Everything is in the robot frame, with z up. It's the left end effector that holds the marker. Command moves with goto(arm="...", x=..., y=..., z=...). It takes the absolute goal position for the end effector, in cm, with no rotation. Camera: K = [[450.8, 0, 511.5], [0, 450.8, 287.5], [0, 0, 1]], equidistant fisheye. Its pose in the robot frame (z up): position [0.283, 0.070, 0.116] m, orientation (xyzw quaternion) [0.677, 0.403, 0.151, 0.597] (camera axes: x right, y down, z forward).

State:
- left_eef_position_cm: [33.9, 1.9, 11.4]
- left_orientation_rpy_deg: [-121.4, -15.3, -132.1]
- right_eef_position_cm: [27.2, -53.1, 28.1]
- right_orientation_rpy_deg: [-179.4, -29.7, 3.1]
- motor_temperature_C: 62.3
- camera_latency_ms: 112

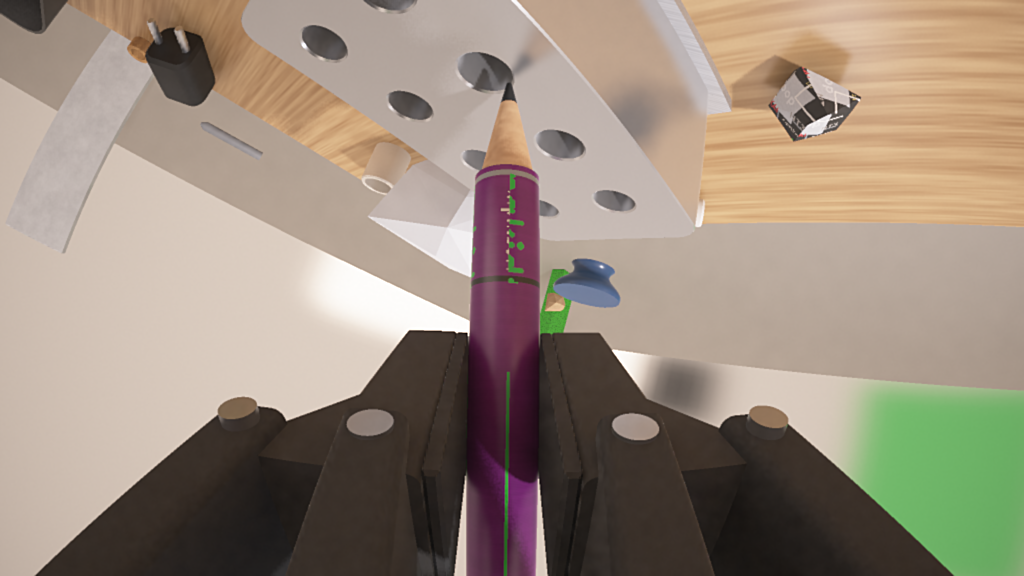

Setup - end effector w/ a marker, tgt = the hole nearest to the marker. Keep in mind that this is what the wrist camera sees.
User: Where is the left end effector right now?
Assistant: [33.9, 1.9, 11.4]
